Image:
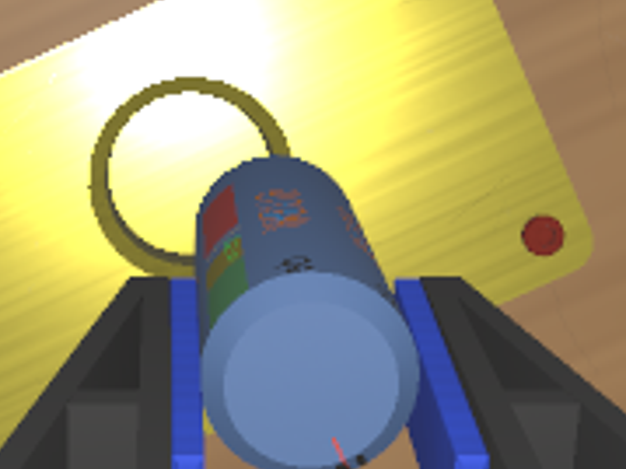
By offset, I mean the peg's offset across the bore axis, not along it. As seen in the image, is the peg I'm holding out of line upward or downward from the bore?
downward

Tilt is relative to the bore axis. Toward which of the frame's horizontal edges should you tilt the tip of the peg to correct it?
Toward the bottom edge

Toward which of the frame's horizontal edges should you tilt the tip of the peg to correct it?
Toward the bottom edge

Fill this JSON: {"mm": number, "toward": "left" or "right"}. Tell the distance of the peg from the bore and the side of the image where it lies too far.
{"mm": 9.3, "toward": "right"}
